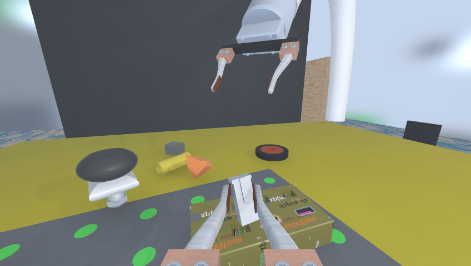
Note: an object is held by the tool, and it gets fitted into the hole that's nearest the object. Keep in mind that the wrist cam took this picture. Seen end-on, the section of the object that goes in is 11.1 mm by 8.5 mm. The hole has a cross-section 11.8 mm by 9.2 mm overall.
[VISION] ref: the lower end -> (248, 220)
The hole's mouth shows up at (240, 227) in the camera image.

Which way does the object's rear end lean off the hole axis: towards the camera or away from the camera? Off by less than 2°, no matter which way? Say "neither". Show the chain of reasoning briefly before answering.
Lower end at (248, 220)
20 mm back along its center line: (241, 187)
If it were straight, that would be at (248, 191)
The difference has a component of 5.7 px away from the camera
At about 0.99 px/mm, that's 5.7 / 0.99 = 5.8 mm
Its rear end leans asin(5.8 / 20) = 17° that way, so its lower end points towards the camera
Final answer: away
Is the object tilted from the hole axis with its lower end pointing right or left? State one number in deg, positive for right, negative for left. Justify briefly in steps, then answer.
Lower end at (248, 220)
20 mm back along its center line: (241, 187)
If it were straight, that would be at (248, 191)
The difference has a component of 7.2 px left
At about 1.68 px/mm, that's 7.2 / 1.68 = 4.3 mm
Its rear end leans asin(4.3 / 20) = 12° that way, so its lower end points right
Final answer: +12
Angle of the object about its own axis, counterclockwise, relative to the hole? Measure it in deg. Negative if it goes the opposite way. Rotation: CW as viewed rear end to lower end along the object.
+4
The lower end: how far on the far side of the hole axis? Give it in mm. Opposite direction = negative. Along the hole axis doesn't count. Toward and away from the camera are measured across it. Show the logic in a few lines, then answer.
Lower end at (248, 220), hole at (240, 227)
Gap along the axis ≈ 7.6 mm
Pushed straight in, it lands at (248, 230)
Its miss has a component of 2.9 px towards the camera
Scale that way ≈ 1.31 px/mm
Offset = 2.9 / 1.31 = 2.2 mm
Final answer: -2.2
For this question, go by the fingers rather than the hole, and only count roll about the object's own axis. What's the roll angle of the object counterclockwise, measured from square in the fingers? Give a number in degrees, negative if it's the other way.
+20
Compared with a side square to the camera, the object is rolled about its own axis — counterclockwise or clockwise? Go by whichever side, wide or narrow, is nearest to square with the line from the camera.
counterclockwise
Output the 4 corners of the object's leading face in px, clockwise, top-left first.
(237, 221), (253, 214), (259, 219), (242, 226)
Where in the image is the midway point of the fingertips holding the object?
(241, 187)
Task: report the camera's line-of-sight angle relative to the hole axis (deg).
45°
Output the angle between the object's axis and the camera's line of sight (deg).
65°
